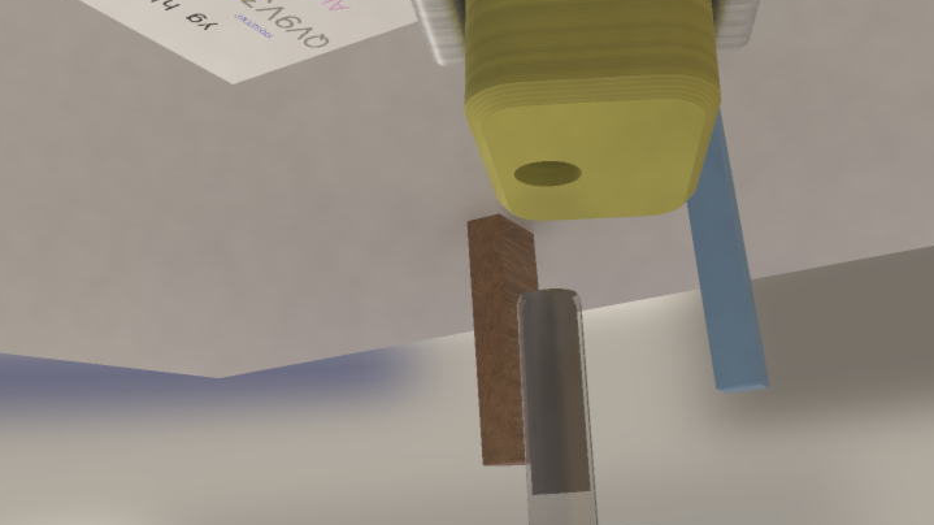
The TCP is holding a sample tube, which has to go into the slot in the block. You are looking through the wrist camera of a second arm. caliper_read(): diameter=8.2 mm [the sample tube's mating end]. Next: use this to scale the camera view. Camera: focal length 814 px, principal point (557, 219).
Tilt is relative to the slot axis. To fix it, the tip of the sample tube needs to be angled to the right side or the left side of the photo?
It needs to be angled to the right side.
